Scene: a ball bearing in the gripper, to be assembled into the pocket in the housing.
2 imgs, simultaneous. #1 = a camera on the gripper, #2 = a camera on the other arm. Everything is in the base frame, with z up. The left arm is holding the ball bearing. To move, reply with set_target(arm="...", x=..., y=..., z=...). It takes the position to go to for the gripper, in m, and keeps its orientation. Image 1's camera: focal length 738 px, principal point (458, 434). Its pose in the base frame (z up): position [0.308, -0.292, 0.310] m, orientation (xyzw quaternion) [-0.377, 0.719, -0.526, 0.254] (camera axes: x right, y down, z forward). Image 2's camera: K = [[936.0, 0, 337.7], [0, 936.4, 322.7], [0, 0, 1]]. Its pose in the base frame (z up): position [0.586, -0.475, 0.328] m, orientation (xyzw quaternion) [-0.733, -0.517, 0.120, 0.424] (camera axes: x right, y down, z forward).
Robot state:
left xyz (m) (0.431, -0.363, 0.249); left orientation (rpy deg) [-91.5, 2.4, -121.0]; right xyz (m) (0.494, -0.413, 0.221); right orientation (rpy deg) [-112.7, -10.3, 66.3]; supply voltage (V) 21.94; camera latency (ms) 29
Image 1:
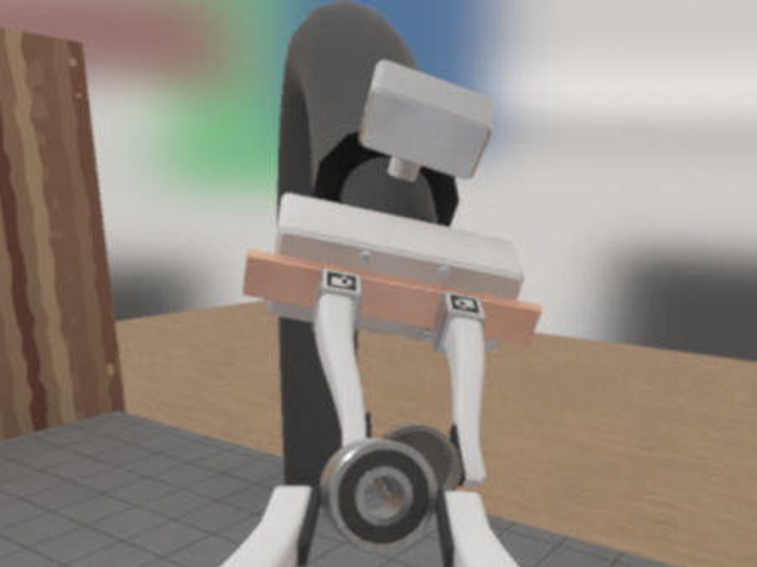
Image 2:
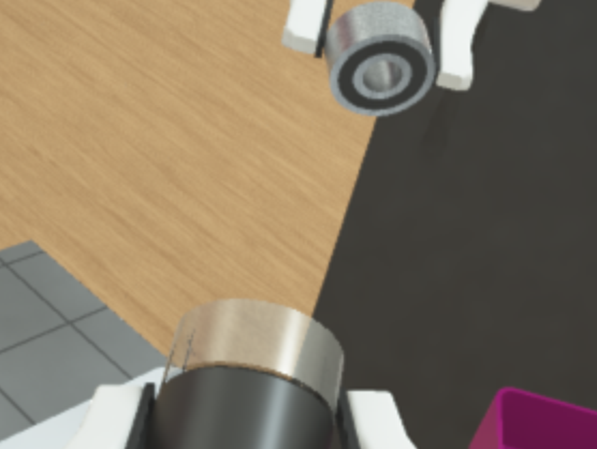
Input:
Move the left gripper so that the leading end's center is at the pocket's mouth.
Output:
set_target(arm="left", x=0.484, y=-0.409, z=0.227)
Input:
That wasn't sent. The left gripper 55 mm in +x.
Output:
set_target(arm="left", x=0.486, y=-0.363, z=0.249)
